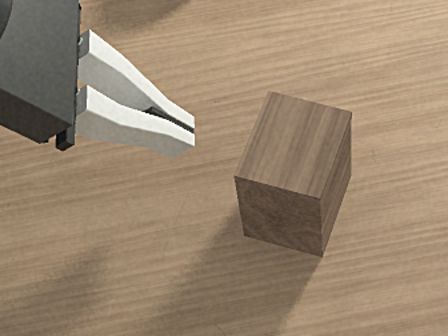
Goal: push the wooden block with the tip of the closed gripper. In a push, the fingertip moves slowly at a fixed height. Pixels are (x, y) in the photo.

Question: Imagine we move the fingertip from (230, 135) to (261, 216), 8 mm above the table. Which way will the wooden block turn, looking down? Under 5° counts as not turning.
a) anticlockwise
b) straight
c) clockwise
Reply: a
